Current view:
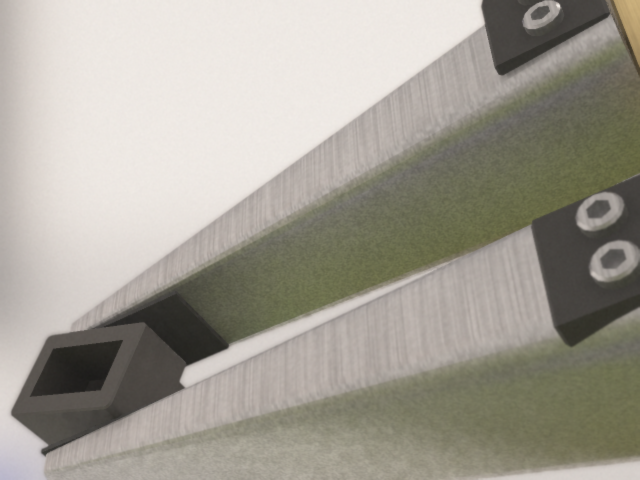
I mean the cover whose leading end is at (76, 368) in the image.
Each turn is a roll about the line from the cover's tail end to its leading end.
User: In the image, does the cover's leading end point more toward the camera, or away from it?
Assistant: Toward

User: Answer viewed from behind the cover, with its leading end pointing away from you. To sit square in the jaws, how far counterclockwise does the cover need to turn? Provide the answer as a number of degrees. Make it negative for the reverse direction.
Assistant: -19

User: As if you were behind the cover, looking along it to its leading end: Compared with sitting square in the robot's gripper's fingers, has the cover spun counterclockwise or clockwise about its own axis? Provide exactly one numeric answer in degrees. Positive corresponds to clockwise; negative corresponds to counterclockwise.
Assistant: -19
